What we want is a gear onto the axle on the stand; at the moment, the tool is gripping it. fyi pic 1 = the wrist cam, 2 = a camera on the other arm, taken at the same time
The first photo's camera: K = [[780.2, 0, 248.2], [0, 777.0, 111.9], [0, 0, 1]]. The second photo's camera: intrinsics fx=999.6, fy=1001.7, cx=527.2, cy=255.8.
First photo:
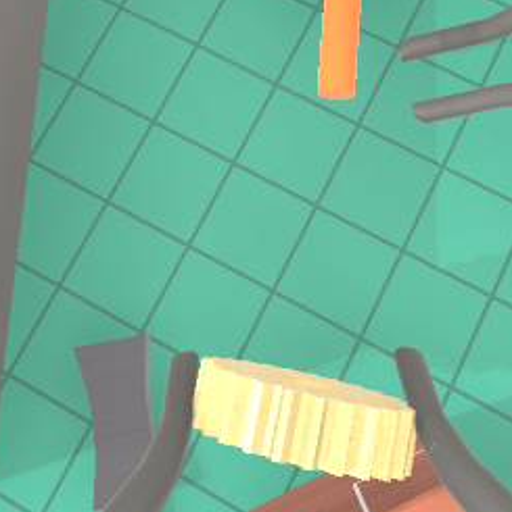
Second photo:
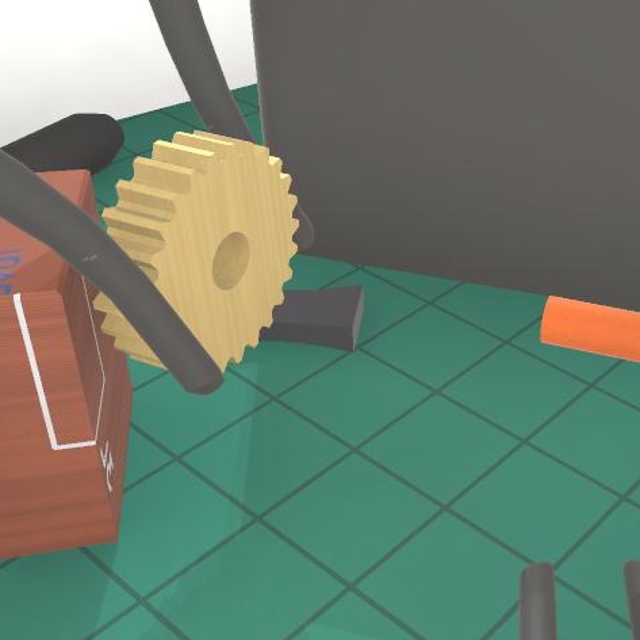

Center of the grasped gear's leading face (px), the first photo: (309, 382)
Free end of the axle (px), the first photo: (335, 94)
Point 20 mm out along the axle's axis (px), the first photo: (327, 210)
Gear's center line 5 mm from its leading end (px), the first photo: (303, 415)
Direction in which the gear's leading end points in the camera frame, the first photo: [0.21, -0.95, 0.22]
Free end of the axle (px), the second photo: (546, 319)
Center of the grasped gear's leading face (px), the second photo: (231, 261)
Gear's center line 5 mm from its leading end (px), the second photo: (202, 253)
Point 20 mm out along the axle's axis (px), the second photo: (406, 291)
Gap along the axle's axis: 47.3 mm
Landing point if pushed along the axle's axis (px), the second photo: (547, 323)
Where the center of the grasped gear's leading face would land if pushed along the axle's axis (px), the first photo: (330, 95)
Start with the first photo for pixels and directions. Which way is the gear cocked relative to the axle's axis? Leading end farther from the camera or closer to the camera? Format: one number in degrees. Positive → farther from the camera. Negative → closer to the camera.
-1
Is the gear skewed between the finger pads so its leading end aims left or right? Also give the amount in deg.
Right, 13°
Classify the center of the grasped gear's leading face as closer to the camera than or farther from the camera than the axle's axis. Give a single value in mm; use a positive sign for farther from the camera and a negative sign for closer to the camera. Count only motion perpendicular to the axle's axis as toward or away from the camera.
1.3
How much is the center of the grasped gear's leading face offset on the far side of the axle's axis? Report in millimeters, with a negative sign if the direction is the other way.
1.3
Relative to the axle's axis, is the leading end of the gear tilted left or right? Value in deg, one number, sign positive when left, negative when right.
-7
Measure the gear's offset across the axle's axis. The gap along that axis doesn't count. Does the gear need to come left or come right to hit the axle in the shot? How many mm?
Right, 1.0 mm
